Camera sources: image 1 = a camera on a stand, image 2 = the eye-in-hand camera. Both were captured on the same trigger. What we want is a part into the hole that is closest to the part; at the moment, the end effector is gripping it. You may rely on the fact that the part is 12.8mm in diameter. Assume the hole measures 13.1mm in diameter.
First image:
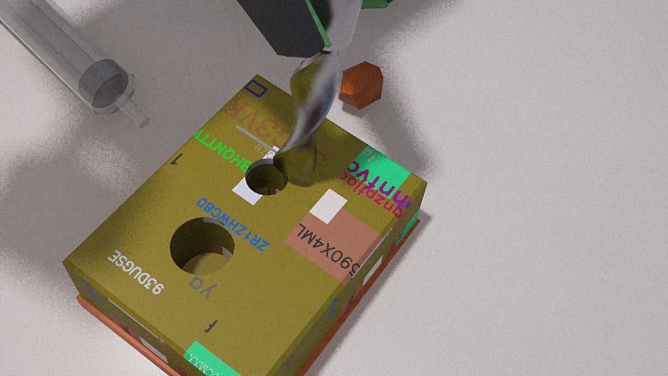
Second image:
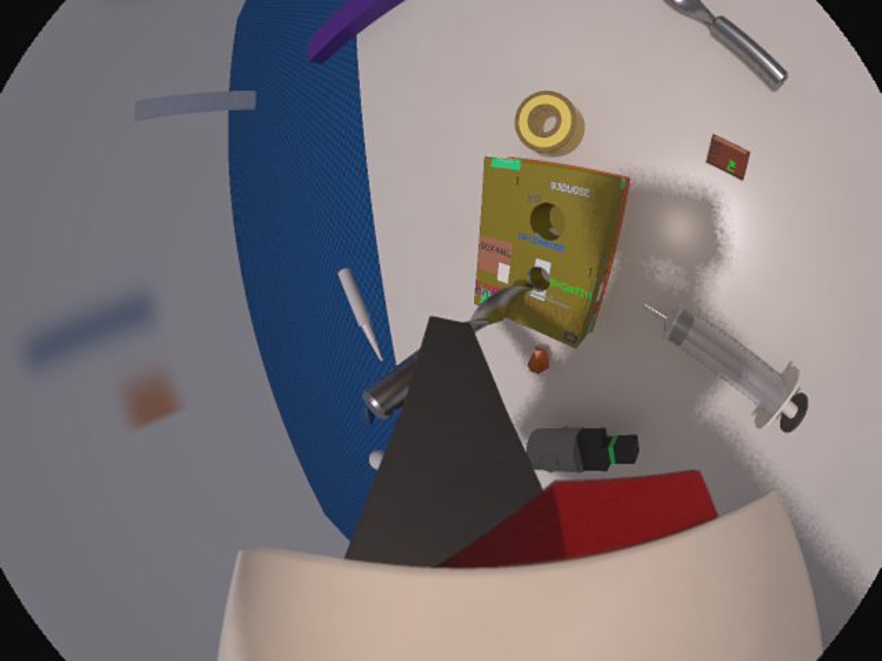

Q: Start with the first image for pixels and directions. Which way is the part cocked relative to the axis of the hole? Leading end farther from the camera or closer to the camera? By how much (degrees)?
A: 8° closer

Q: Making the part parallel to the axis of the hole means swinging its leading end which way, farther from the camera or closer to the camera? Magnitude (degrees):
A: 8° farther

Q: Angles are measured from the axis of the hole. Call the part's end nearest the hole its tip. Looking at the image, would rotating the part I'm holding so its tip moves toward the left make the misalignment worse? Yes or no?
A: Yes

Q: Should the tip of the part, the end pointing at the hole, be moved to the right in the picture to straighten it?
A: Yes
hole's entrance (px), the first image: (267,176)
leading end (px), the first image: (292,170)
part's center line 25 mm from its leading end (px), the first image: (306,111)
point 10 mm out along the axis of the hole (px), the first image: (266,158)
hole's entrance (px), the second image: (538,279)
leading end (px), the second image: (523,285)
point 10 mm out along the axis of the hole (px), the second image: (529,284)
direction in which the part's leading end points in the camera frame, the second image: [0.70, -0.52, 0.49]
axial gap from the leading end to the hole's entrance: 0.37 cm
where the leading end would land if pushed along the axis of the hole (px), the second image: (526,283)
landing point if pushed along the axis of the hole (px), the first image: (291,176)
